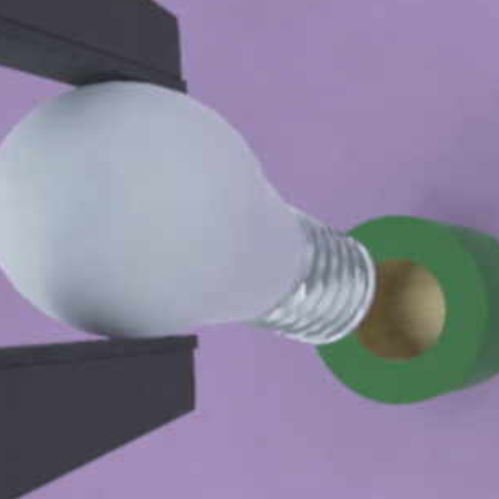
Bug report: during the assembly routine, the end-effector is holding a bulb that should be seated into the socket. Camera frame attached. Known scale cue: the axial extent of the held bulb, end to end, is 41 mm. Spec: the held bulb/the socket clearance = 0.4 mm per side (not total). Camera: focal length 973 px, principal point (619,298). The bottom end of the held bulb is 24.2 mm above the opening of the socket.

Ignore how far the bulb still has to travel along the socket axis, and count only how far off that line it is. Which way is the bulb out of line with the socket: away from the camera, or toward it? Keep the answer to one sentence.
It is out of line toward the camera.
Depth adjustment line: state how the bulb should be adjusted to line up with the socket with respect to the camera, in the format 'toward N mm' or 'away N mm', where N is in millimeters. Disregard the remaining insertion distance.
away 2 mm
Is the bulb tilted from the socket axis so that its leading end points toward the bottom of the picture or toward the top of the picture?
down
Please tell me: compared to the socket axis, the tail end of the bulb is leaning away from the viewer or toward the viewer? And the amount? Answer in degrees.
away, 10 deg
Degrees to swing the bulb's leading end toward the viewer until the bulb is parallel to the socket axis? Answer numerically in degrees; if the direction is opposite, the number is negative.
-10
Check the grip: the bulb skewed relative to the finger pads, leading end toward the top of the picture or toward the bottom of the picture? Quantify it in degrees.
down, 15 deg
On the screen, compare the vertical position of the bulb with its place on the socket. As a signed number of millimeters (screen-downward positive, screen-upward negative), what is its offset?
-3 mm
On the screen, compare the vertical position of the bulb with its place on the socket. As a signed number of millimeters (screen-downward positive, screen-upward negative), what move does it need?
+3 mm
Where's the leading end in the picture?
(329,289)
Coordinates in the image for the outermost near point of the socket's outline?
(444,308)
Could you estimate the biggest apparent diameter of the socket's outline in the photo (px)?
102 px
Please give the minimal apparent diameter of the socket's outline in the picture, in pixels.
96 px
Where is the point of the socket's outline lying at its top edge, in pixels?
(394,259)
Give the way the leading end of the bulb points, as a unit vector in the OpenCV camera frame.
[0.35, 0.24, 0.91]
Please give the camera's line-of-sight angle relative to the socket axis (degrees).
23 deg
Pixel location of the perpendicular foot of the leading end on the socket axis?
(315,314)
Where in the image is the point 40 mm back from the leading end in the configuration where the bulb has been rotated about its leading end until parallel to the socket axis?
(92,290)
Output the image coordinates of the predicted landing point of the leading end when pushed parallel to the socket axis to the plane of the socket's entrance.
(408,289)
